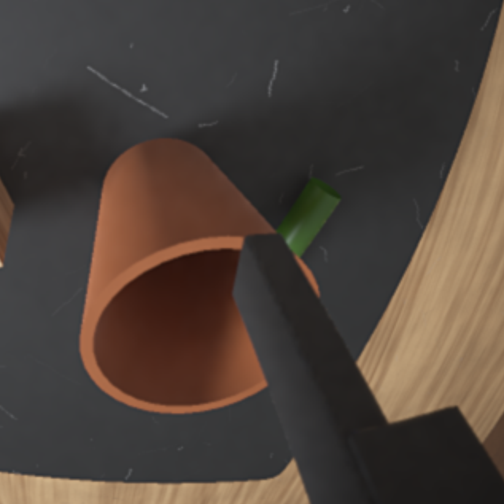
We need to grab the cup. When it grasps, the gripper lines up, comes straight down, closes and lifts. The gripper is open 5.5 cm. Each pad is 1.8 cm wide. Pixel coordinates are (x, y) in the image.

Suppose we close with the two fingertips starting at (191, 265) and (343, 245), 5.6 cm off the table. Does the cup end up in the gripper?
Yes.
